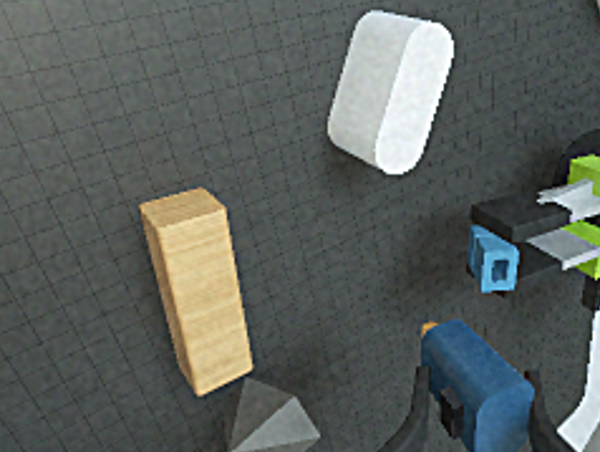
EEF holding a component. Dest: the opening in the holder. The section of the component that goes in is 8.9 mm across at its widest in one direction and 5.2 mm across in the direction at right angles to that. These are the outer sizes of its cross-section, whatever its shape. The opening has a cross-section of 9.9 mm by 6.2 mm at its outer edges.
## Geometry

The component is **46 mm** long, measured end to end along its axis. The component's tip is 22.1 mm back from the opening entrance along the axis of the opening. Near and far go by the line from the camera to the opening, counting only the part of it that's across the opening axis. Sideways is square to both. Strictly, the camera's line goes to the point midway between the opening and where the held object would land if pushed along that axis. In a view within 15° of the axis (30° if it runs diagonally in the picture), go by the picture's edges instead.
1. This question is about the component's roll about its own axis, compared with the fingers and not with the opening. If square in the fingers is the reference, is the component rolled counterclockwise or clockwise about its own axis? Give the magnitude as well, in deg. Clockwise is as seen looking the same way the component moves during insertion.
Can't tell exactly from this view: somewhere between 22 deg clockwise and 9 deg counterclockwise. A closer look or another angle would help.

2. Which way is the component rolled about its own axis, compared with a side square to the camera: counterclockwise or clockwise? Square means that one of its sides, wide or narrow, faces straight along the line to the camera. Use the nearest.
Clockwise

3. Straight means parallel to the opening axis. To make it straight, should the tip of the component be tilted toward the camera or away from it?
The tip should be tilted 7° away from the camera.

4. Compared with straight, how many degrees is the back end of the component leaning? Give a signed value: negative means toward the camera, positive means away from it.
+7°

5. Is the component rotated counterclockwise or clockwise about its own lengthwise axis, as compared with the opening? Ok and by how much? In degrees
Can't tell exactly from this view: somewhere between 17 deg clockwise and 14 deg counterclockwise. A closer look or another angle would help.

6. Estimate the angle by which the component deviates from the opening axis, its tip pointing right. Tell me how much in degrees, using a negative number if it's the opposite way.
-16

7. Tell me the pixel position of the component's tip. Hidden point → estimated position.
(426, 330)

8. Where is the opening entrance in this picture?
(499, 271)

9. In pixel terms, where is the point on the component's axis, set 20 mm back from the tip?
(456, 366)

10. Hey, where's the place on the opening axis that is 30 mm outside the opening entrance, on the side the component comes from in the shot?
(527, 317)

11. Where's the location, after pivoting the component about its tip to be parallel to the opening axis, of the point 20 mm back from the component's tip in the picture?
(438, 371)

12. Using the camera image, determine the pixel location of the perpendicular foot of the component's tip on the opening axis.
(519, 304)

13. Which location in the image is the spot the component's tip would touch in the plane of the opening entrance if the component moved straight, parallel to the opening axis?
(416, 294)
